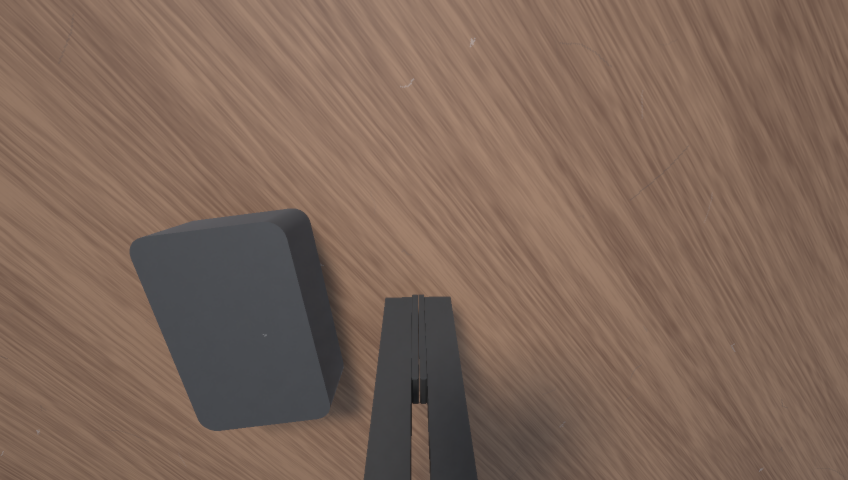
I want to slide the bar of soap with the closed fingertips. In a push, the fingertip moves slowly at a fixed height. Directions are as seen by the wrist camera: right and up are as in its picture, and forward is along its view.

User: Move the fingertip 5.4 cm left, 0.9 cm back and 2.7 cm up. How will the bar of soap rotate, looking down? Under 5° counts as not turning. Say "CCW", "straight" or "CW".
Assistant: CCW
